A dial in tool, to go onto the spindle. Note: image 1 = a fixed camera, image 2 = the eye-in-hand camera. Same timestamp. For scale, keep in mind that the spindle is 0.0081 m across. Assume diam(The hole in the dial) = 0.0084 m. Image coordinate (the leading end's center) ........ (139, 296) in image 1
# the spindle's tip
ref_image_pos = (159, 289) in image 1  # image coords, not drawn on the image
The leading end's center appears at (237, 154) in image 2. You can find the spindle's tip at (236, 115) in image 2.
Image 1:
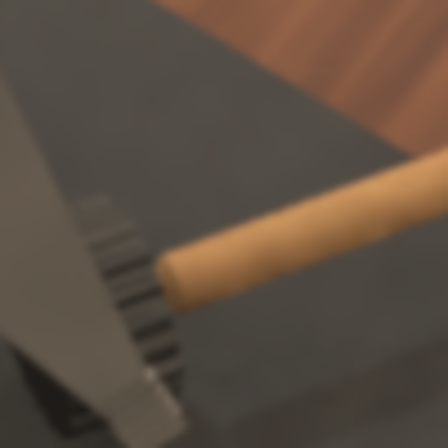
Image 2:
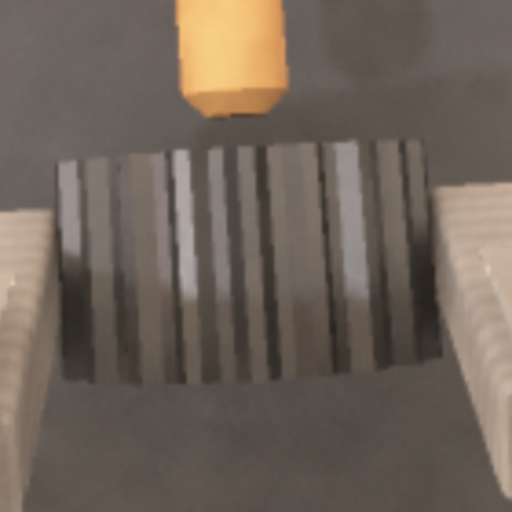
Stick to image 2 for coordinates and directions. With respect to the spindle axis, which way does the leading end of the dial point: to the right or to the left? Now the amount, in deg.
0°

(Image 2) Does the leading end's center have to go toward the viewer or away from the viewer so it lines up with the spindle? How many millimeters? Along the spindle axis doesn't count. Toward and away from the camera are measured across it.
0.0 mm

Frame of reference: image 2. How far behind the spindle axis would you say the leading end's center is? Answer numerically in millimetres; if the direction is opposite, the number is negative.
0.0
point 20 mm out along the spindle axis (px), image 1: (18, 342)
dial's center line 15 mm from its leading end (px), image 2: (250, 358)
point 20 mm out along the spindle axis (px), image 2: (252, 387)
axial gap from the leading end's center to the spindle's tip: 2.9 mm
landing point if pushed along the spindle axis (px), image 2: (235, 115)
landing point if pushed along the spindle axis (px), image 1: (159, 289)

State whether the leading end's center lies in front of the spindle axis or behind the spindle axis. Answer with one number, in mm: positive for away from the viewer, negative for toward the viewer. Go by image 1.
0.0
